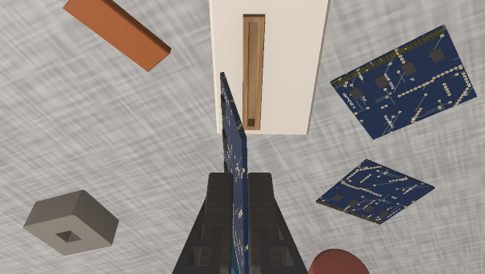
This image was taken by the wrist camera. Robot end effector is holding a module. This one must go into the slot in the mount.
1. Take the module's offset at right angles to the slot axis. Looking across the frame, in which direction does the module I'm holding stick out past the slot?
To the left.
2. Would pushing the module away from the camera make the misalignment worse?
Yes
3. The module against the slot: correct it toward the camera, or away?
toward the camera
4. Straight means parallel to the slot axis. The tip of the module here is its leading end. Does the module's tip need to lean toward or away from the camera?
It needs to lean toward the camera.
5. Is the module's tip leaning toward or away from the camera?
It's leaning away from the camera.
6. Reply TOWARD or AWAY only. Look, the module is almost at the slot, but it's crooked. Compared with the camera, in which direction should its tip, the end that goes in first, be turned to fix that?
TOWARD
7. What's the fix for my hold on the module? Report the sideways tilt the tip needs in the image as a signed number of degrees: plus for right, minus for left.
9°
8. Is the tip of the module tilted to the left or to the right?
The tip is tilted to the left.
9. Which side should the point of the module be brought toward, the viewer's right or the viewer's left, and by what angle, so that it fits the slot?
The viewer's right, 9°
